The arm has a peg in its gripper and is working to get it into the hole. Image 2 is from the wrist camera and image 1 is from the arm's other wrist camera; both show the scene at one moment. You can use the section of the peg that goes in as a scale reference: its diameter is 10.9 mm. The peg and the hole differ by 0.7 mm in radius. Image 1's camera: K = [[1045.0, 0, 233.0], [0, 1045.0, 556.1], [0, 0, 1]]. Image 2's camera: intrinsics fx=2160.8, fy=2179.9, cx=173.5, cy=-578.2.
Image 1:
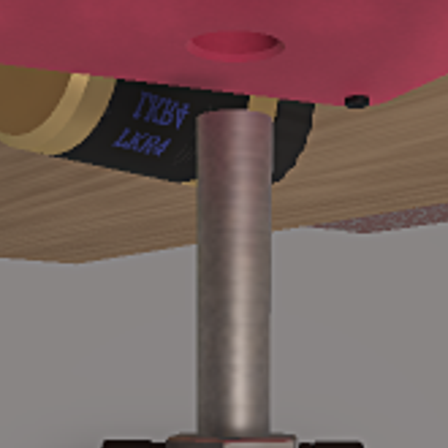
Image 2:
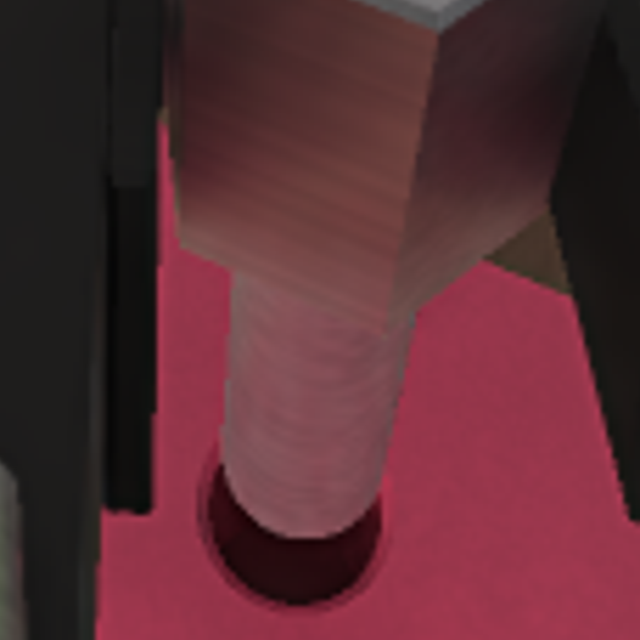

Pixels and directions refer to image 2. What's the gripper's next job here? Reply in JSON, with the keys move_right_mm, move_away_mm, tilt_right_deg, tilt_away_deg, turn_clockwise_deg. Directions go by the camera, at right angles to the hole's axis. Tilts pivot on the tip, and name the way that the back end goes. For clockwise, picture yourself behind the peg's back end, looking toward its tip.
{"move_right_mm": 0.0, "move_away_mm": -0.3, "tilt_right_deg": 0, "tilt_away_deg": 0, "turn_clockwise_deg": 0}
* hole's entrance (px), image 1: (235, 47)
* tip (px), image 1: (234, 119)
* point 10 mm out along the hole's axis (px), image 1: (234, 122)
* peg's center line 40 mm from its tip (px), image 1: (233, 403)
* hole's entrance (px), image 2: (295, 505)
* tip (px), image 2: (303, 451)
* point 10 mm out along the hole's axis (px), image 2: (303, 452)
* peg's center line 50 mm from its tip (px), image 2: (352, 82)
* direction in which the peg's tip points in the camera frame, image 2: [-0.01, 0.70, 0.71]
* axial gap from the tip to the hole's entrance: 9.5 mm
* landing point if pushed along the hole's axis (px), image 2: (296, 501)
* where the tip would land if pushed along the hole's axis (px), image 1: (235, 47)
